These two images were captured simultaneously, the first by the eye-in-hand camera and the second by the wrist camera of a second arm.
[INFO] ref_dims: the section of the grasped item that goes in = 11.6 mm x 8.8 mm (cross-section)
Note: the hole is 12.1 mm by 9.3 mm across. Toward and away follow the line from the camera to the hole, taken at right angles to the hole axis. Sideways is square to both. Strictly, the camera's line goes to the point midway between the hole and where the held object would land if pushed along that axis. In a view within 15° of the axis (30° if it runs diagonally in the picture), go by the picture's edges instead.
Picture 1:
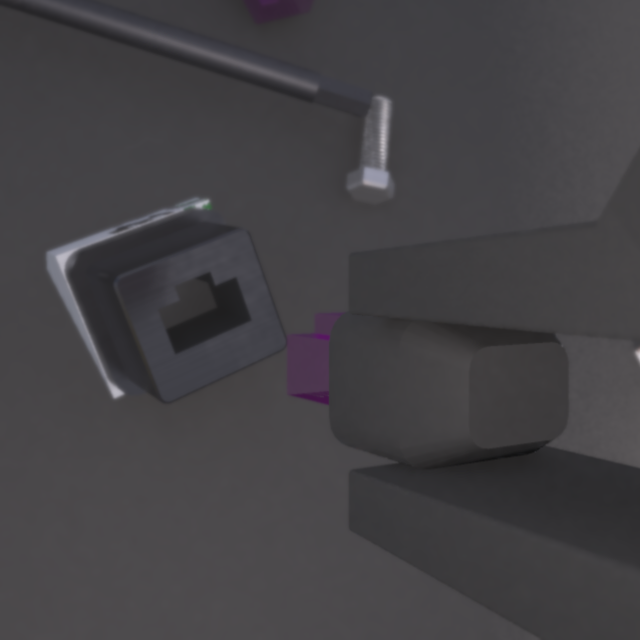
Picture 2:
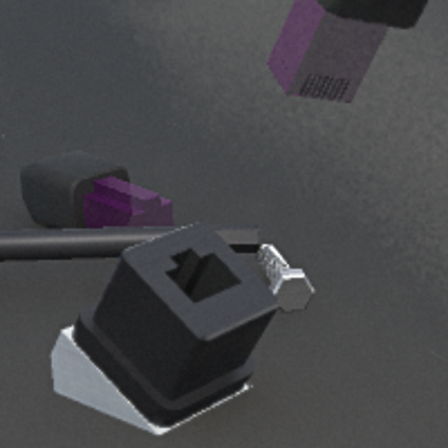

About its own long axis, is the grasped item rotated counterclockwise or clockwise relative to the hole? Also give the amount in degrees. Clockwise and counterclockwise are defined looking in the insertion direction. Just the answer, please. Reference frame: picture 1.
clockwise, 22°
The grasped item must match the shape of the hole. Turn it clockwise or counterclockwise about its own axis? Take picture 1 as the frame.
counterclockwise
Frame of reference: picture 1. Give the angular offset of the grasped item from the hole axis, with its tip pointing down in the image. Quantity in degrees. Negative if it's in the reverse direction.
5
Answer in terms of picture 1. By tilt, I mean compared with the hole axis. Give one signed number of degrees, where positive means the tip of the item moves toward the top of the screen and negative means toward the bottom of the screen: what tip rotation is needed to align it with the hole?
5
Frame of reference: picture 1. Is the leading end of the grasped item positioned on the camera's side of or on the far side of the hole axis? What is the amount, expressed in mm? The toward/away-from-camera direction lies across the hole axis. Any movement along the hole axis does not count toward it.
0 mm
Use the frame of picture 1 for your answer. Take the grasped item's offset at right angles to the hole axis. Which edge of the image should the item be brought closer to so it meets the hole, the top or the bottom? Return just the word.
bottom
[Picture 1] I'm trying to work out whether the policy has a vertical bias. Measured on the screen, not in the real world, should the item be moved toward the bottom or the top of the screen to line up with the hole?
Bottom
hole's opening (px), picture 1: (206, 315)
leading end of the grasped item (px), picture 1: (333, 361)
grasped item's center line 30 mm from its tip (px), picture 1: (490, 388)
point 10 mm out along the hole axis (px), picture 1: (230, 325)
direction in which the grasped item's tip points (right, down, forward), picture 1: [-0.61, 0.00, 0.79]
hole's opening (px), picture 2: (204, 277)
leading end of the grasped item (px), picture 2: (308, 84)
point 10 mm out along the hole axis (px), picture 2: (226, 234)
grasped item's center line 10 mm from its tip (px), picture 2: (337, 25)
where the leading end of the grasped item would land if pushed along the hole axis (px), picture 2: (206, 275)
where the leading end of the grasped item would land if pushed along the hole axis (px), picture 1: (210, 312)
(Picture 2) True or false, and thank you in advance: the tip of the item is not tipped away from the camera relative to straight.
True
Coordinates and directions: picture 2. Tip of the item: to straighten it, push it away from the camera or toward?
Away
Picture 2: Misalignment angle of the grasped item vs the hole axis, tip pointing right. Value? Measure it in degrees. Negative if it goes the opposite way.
2
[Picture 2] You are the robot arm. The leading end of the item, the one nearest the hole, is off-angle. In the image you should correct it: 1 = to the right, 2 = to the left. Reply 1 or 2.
2
